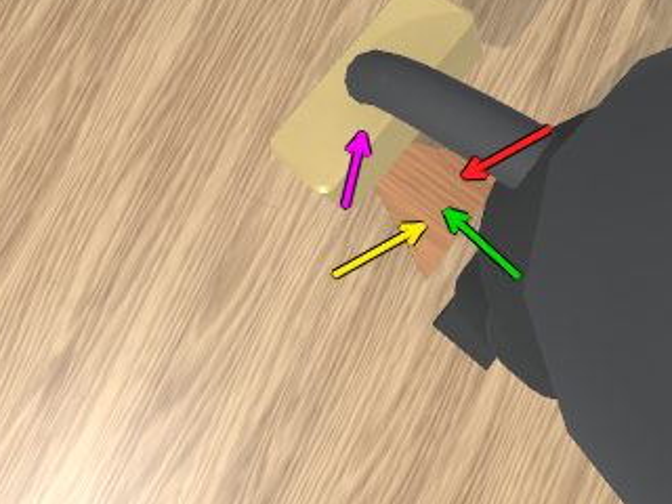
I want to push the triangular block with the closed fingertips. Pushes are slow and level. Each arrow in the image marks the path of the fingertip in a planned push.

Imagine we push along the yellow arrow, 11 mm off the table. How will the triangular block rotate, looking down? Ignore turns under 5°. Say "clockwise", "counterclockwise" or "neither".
counterclockwise
